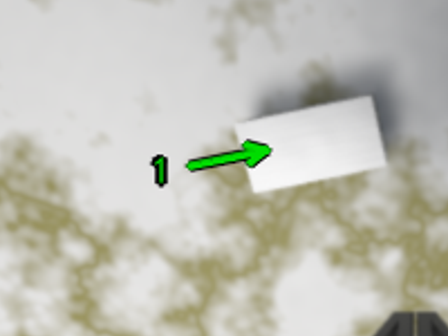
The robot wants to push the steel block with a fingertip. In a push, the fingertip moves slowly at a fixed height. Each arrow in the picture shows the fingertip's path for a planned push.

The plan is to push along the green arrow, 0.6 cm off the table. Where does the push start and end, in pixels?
From (190, 165) to (265, 150)

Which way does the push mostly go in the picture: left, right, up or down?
right

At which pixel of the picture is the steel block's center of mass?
(315, 141)

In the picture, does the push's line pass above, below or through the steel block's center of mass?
Through it

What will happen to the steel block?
It slides along with almost no turn.
